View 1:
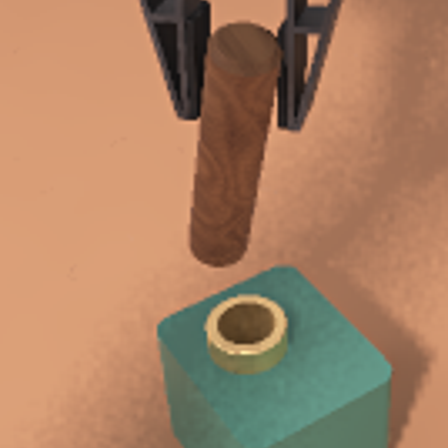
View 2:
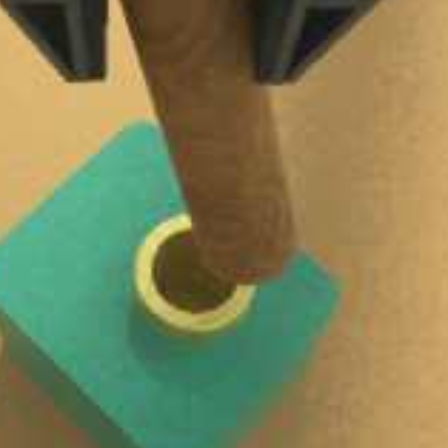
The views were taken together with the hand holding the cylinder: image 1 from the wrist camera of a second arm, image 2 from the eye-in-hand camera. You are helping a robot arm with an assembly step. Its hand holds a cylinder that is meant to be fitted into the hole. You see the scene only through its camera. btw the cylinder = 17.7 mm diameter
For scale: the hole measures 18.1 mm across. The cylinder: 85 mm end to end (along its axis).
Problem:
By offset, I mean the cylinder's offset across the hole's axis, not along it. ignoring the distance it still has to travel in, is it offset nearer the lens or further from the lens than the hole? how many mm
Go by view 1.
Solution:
further from the lens, 8 mm
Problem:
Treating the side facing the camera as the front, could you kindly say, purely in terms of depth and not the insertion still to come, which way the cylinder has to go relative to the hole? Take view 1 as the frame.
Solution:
Toward the front
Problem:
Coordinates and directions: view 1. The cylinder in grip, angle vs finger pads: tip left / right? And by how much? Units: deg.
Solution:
12° left
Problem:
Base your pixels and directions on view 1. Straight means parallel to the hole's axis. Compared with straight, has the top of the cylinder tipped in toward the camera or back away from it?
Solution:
It has tipped 15 degrees in toward the camera.
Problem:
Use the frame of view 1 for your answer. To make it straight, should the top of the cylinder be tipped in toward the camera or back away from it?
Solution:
It should be tipped 15 degrees back away from the camera.
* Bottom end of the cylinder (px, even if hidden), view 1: (217, 245)
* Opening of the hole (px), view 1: (246, 323)
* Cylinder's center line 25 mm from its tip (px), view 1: (224, 195)
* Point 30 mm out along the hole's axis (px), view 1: (240, 250)
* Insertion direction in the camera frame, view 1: [0.03, 0.79, 0.61]
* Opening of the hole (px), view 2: (195, 270)
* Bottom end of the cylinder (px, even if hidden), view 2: (250, 248)
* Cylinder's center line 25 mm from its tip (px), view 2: (229, 167)
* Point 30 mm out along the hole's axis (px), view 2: (202, 213)
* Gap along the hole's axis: 26 mm
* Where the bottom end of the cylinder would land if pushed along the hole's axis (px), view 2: (239, 294)
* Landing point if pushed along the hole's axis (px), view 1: (223, 307)
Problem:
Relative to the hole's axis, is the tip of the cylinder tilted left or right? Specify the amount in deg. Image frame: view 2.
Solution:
14° right
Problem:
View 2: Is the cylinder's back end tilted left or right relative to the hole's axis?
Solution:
Left
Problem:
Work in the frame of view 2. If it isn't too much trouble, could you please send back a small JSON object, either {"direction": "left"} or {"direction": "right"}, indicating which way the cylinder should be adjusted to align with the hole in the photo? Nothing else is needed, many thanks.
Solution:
{"direction": "left"}
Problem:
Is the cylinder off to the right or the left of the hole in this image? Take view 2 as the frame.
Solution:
The right
